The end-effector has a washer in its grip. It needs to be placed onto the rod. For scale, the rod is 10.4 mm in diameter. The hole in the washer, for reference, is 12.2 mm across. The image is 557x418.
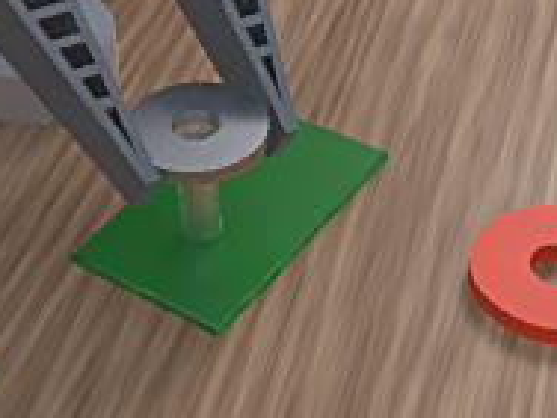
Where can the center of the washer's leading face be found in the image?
(196, 138)
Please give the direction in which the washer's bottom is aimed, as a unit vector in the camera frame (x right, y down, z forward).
[0.07, 0.75, 0.66]
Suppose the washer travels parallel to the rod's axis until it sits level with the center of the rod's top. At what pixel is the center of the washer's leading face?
(197, 142)
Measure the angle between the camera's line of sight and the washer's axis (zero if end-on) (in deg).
51 degrees
